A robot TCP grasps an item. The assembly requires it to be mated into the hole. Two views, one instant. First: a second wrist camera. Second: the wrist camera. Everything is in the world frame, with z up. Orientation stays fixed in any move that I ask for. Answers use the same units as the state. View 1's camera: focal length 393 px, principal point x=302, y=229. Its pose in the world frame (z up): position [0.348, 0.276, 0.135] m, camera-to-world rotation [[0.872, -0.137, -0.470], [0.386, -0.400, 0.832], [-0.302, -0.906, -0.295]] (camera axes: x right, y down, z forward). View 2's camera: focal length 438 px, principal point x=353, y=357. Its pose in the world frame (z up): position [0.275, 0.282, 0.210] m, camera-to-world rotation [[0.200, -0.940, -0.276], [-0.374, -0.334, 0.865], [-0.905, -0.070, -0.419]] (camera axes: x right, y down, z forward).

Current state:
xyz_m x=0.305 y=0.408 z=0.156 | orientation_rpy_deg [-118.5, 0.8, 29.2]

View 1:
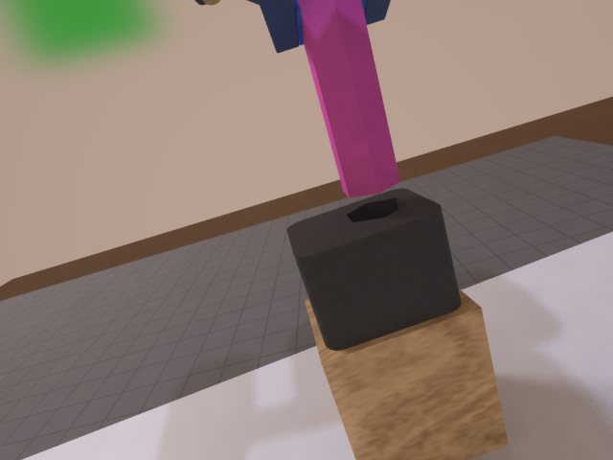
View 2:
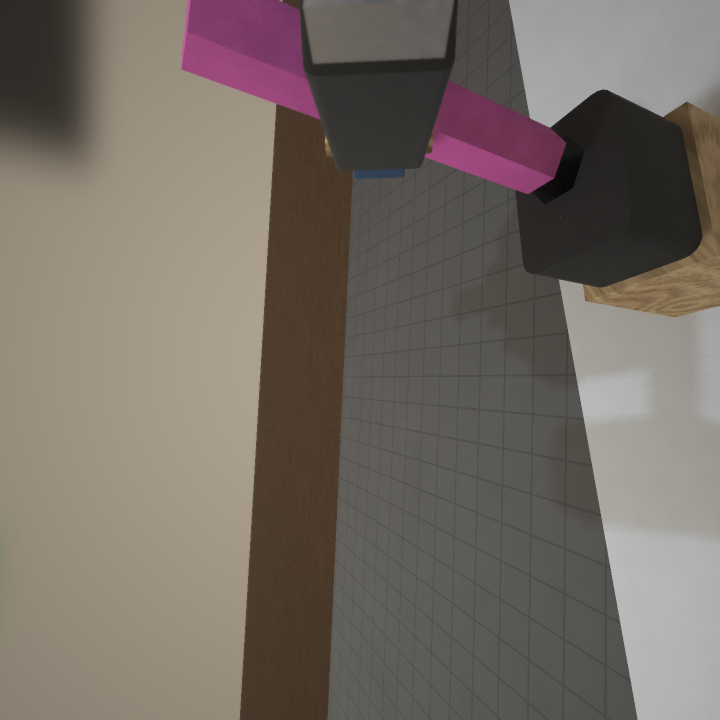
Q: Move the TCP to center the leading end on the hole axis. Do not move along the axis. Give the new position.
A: x=0.304 y=0.409 z=0.156
